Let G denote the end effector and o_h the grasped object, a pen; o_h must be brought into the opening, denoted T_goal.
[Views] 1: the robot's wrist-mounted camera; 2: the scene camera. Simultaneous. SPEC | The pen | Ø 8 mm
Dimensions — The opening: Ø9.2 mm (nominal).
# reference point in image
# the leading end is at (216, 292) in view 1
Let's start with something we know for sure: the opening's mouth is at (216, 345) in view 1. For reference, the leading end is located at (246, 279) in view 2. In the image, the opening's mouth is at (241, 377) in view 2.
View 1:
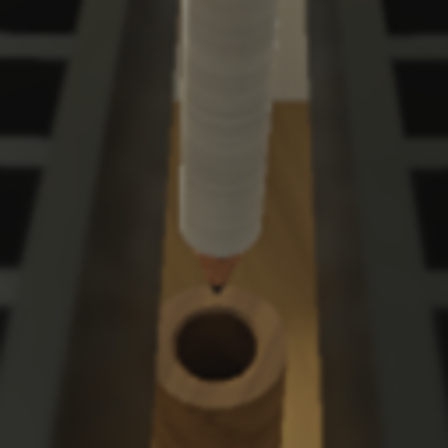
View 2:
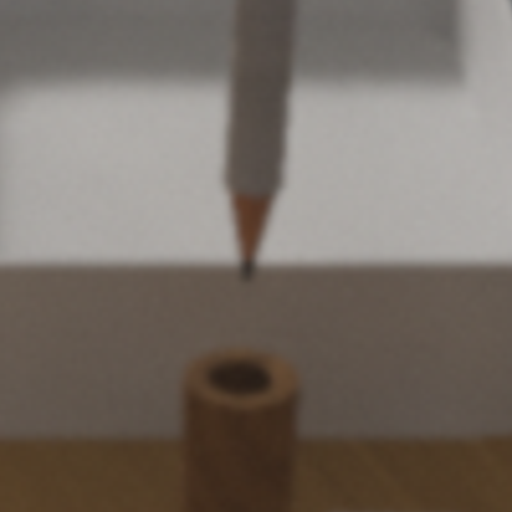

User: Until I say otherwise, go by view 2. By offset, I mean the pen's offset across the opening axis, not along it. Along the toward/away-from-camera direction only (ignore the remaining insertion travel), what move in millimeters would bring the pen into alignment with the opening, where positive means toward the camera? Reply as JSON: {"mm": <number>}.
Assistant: {"mm": -1.7}
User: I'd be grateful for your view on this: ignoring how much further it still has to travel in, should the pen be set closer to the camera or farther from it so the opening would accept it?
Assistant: farther
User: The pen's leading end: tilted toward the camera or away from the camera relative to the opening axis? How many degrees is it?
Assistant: Toward, 1.2°
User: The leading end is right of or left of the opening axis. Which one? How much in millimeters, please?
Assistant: Right, 0.2 mm
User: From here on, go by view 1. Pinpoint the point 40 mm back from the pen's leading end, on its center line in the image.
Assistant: (228, 71)
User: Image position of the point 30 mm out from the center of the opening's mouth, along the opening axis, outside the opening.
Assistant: (216, 211)
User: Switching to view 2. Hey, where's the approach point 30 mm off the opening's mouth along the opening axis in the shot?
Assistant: (249, 180)
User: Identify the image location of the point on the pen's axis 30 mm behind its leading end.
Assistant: (260, 73)
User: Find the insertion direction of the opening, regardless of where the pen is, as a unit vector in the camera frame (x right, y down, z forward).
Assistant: [-0.02, 0.88, 0.48]
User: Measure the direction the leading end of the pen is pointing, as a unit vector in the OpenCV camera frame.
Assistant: [-0.05, 0.89, 0.46]
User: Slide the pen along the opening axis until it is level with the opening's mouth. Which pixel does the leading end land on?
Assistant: (242, 383)
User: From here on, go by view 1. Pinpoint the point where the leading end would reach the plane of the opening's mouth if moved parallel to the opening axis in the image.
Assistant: (216, 358)
